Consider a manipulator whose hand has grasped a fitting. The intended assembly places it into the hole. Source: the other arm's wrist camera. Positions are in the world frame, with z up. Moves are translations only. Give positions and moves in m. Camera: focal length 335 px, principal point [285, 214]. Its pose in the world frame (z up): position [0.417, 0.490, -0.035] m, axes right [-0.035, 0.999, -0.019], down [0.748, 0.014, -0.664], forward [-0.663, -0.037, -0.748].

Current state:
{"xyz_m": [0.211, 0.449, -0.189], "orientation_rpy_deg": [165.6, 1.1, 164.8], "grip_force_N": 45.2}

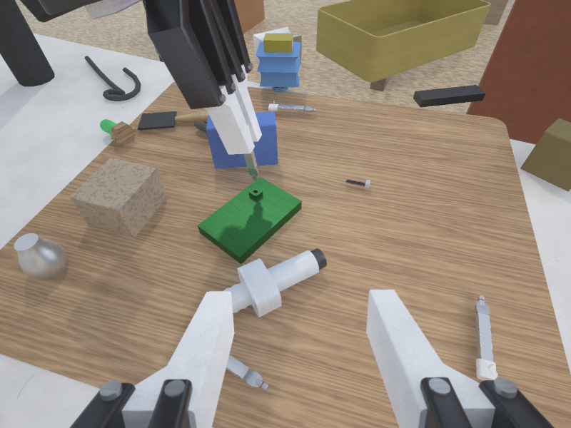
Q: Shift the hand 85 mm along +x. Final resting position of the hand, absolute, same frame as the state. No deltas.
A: [0.296, 0.449, -0.189]

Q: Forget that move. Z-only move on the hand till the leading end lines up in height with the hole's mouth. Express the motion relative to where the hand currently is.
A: [0.000, 0.000, -0.011]
